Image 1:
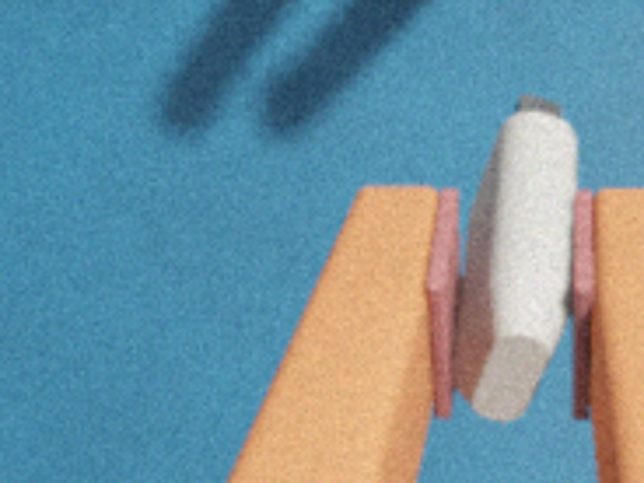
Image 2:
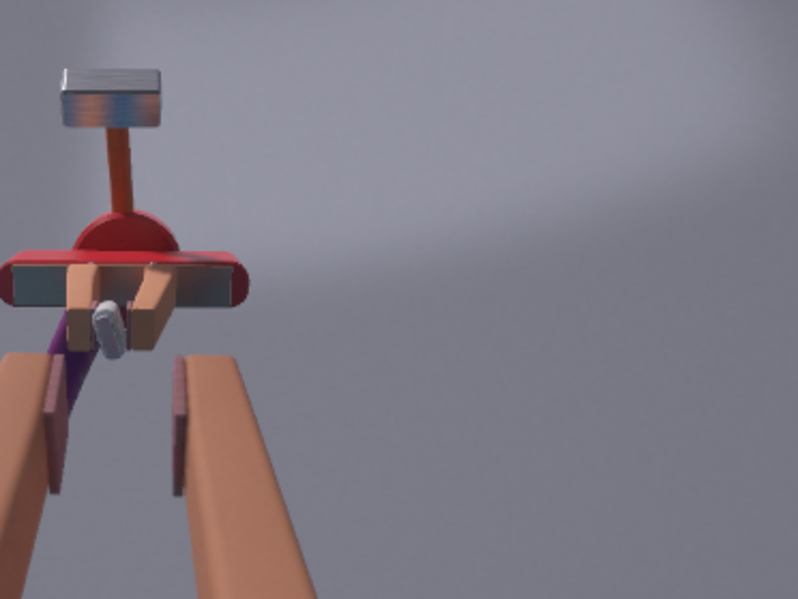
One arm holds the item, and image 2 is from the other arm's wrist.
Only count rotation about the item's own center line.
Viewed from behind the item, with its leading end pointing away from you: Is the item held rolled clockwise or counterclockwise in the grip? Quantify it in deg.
clockwise, 18°
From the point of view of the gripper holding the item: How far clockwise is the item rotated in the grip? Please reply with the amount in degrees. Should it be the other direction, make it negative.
18
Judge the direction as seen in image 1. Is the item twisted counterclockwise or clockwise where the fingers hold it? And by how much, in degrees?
clockwise, 18°
